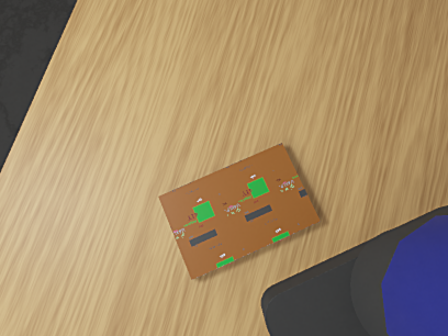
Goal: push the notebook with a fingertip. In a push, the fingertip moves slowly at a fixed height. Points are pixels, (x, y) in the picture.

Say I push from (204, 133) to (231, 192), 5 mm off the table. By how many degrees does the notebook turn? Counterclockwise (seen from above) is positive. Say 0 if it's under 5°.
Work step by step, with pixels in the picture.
In the picture, it goes mostly down.
The center of mass is at (238, 209).
The push's line passes through the center of mass.
Pushing down, through the center of mass, slides it with almost no turn.
Answer: 0
